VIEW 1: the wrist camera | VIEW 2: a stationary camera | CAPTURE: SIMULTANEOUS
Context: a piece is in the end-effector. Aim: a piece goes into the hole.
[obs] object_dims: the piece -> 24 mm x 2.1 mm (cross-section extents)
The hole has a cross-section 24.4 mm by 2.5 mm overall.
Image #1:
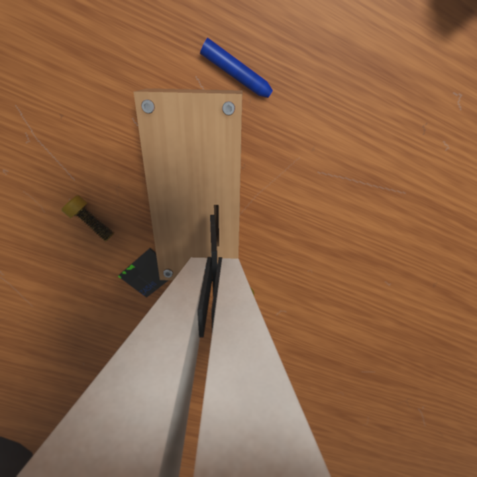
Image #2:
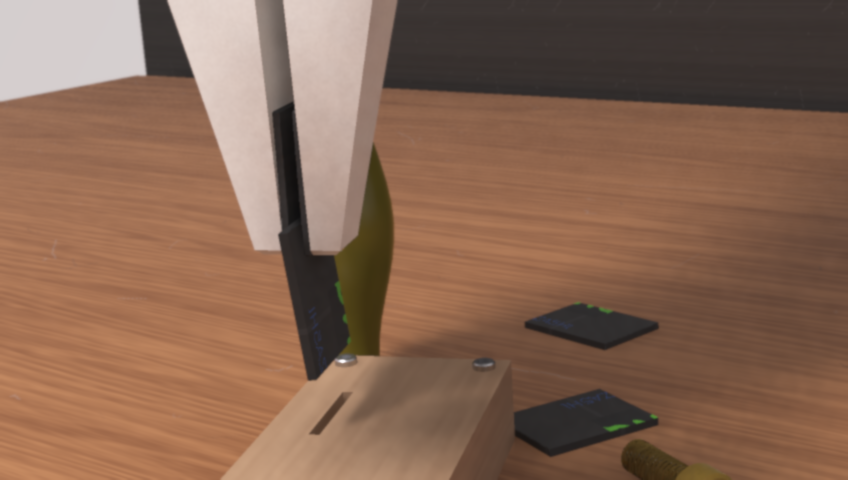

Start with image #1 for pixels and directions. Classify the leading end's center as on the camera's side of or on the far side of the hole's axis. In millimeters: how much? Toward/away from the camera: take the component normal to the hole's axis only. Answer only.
camera's side, 0.4 mm
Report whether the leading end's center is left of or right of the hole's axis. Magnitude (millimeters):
left, 0.9 mm
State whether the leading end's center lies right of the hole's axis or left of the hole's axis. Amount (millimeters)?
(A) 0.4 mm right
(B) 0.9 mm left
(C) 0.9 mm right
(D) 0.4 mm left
B
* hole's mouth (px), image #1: [216, 226]
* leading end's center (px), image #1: [212, 237]
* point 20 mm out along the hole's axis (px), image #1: [213, 246]
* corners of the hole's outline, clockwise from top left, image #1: [213, 204], [218, 204], [219, 246], [214, 246]
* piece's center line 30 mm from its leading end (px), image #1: [214, 275]
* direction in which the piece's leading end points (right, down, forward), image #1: [-0.10, -0.50, 0.86]
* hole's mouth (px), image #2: [331, 412]
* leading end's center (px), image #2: [330, 361]
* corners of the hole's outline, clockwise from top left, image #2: [342, 391], [353, 392], [319, 434], [308, 434]
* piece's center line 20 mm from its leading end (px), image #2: [312, 272]
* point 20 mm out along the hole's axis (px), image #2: [324, 325]
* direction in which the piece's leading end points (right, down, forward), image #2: [0.17, 0.96, 0.22]
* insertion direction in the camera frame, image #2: [0.06, 0.97, 0.25]
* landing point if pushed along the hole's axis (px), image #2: [334, 413]
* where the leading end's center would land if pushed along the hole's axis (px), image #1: [215, 225]
